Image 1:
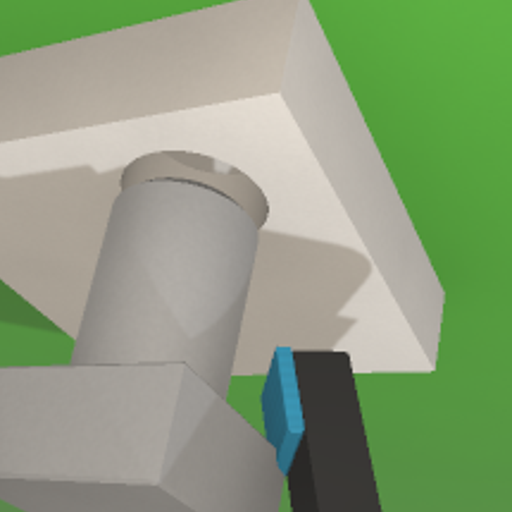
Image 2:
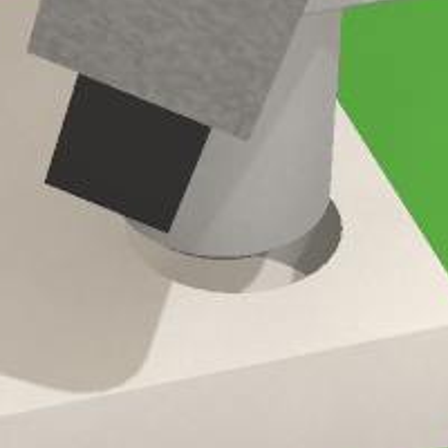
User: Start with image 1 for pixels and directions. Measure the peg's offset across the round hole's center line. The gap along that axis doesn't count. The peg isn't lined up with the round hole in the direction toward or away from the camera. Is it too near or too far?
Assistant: Too far
